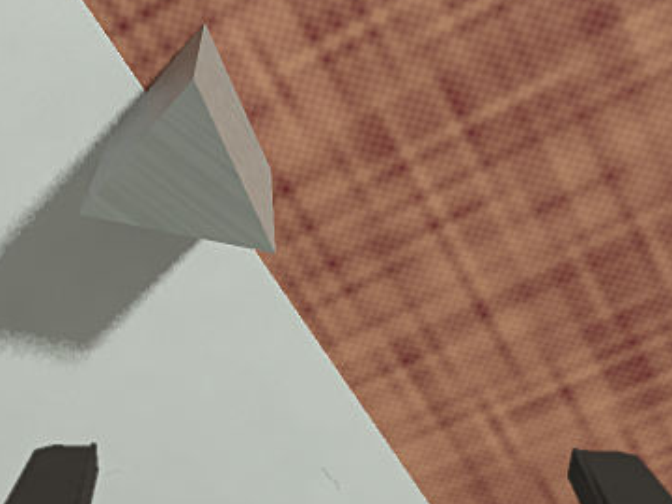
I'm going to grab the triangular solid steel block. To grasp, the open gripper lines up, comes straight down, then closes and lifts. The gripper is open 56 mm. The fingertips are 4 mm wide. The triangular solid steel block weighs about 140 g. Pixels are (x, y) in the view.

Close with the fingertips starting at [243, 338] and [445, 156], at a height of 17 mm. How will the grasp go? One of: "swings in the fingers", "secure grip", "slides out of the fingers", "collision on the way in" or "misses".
misses
